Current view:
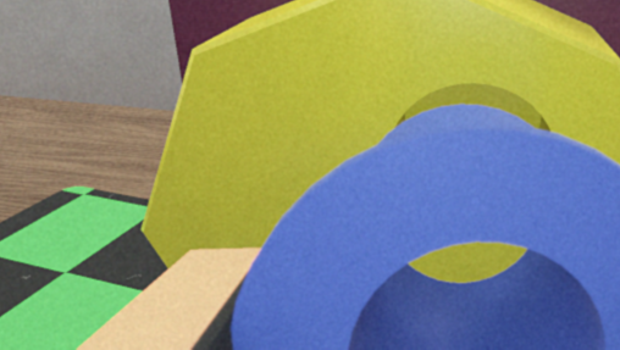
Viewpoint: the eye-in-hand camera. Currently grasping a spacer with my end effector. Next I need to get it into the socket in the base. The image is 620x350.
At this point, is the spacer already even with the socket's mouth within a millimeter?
No
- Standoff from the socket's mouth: 24.6 mm
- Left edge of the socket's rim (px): (387, 160)
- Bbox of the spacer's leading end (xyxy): [352, 105, 570, 309]
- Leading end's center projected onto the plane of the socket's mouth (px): (466, 140)
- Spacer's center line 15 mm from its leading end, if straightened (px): (460, 277)
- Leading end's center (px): (463, 210)

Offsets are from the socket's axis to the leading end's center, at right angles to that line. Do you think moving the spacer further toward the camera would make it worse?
Yes

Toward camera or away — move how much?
5.2 mm away from the camera.
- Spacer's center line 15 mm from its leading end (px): (468, 262)
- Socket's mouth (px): (472, 162)

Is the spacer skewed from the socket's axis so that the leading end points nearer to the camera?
No

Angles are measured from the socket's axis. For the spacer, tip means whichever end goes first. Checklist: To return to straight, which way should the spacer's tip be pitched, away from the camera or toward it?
The tip should be pitched 8° toward the camera.

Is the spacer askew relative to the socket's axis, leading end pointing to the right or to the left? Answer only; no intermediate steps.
Left

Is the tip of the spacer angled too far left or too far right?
Too far left
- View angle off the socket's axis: 30°
